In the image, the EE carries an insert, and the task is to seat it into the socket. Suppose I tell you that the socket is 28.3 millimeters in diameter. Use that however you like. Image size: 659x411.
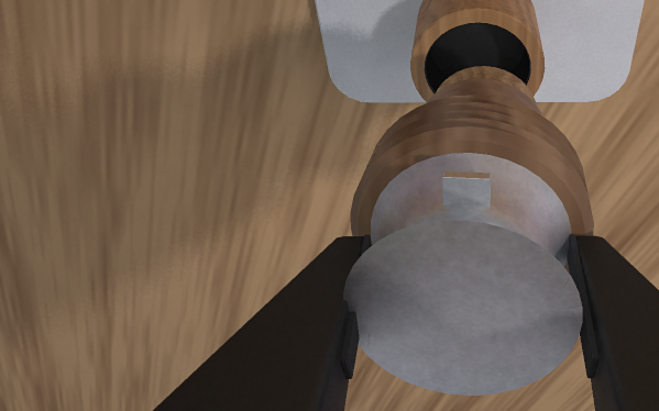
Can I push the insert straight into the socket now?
Not yet. Tilt the insert's back end 4 degrees right and 11 degrees away from the camera, pivoting on its tip. Move the insert 1 mm left and 5 mm towards the camera. Then guide it straight in.
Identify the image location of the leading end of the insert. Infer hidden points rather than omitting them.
(484, 113)
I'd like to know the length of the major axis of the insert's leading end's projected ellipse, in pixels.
101 px
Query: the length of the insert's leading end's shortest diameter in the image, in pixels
90 px
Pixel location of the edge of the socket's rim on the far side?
(478, 111)
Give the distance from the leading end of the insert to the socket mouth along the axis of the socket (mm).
13 mm
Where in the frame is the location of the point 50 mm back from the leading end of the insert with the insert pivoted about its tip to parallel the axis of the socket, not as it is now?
(489, 274)
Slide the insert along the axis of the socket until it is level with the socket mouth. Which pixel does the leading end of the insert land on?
(483, 85)
